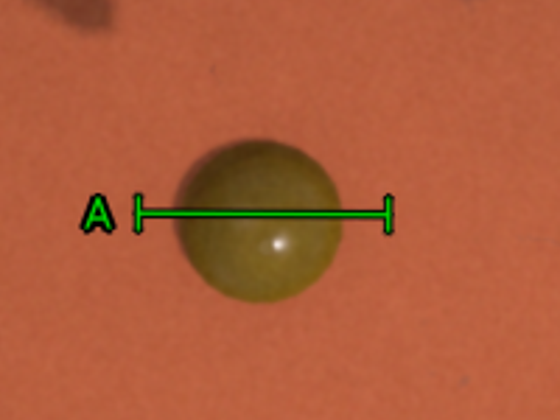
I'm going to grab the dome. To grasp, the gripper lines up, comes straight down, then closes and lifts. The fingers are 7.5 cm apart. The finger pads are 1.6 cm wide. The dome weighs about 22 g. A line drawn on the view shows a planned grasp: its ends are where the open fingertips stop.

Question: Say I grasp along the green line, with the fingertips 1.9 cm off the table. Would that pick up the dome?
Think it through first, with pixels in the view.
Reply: Open fingertips: (138, 213) and (388, 214)
Way in: clear.
The fingers overlap it by 0.7 cm from their tips.
They meet a corner or a slope.
That's too steep for friction to hold.
Answer: No
